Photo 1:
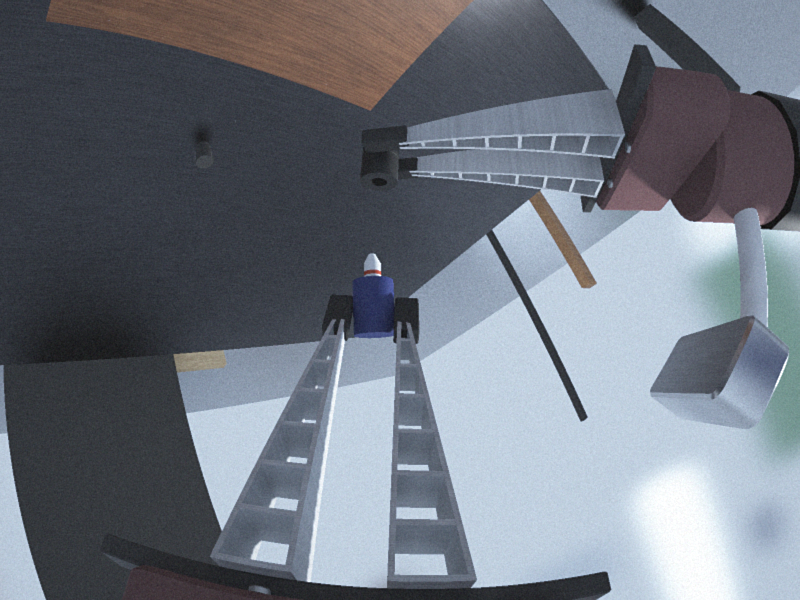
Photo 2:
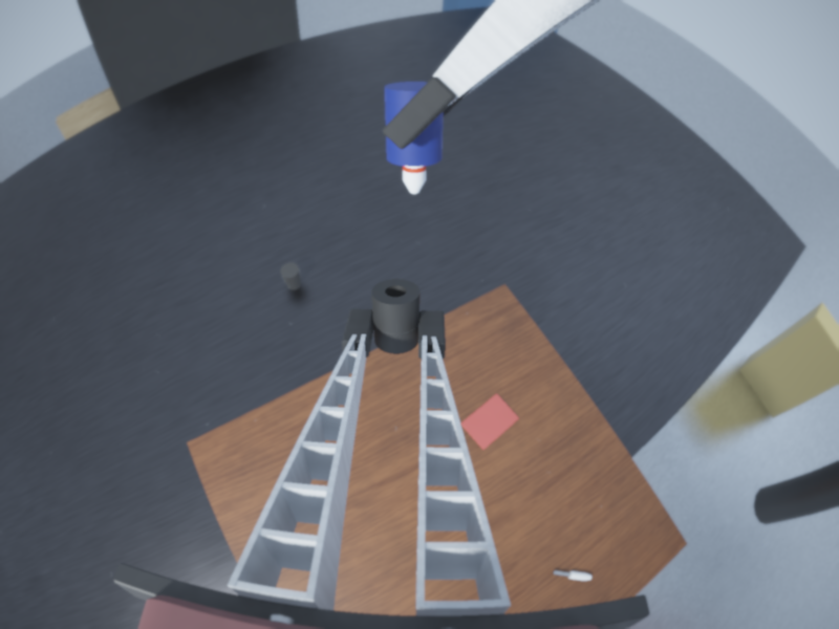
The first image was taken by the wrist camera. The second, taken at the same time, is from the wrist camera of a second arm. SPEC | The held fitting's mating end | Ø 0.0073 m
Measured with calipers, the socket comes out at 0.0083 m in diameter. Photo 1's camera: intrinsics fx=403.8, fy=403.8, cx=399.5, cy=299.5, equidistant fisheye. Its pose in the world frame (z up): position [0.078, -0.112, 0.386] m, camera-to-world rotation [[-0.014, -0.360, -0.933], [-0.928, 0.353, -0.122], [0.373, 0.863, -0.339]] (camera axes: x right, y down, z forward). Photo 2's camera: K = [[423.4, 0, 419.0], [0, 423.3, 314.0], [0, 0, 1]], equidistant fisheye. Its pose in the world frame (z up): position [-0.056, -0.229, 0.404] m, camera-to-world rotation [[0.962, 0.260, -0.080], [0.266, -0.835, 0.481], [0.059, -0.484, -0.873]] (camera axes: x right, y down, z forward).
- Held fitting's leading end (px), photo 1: (371, 254)
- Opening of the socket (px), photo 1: (378, 182)
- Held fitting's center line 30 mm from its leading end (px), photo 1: (374, 322)
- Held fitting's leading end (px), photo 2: (414, 191)
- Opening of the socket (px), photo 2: (395, 291)
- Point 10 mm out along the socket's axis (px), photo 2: (395, 268)
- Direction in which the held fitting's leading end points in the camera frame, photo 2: [0.00, 0.76, 0.65]
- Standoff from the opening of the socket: 40.2 mm
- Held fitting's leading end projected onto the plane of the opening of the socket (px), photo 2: (413, 293)
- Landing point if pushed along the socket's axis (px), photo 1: (377, 175)
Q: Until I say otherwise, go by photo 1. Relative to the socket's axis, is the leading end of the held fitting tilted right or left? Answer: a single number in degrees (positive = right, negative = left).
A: -5.2
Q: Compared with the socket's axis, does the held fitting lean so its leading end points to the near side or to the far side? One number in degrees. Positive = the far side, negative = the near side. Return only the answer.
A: 1.0
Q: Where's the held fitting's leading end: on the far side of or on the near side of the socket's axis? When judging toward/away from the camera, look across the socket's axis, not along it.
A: Near side
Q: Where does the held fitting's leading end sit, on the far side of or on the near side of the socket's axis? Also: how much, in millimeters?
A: Near side, 6.8 mm
